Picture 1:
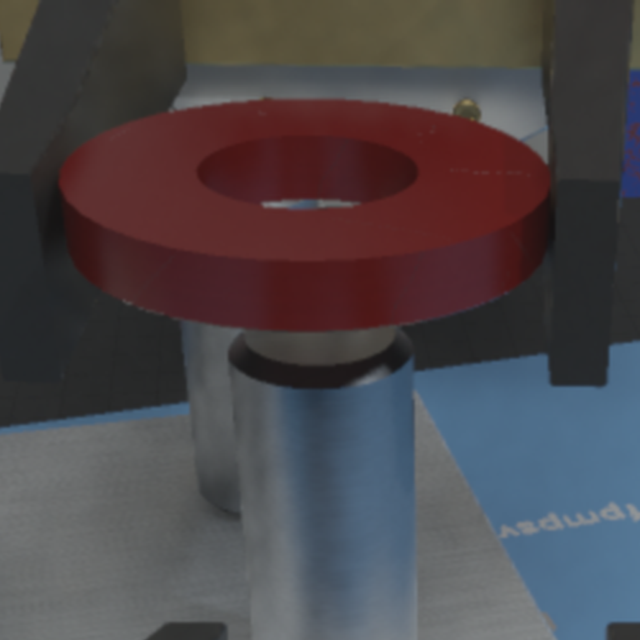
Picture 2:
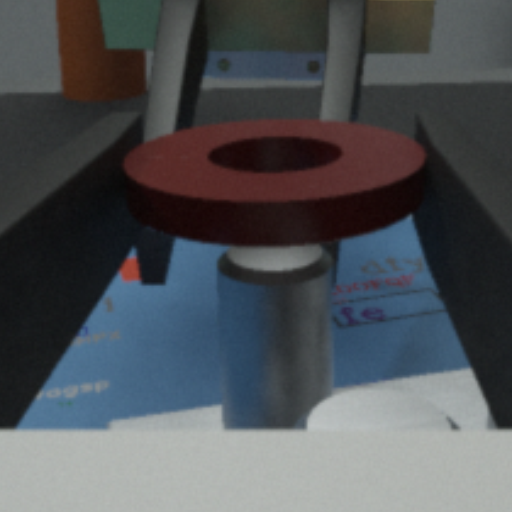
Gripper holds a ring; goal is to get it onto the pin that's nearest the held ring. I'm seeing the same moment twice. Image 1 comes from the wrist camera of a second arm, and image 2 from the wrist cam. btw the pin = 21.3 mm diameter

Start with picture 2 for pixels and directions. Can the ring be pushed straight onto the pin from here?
Yes. It's lined up and straight, so guide it straight on.
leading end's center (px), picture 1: (310, 237)
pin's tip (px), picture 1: (320, 333)
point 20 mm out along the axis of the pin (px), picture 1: (311, 156)
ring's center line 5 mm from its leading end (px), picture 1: (309, 192)
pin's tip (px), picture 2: (274, 251)
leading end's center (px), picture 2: (276, 193)
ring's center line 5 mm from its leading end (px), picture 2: (275, 166)
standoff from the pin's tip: 11.2 mm
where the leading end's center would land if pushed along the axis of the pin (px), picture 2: (277, 251)
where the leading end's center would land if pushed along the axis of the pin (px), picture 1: (315, 333)
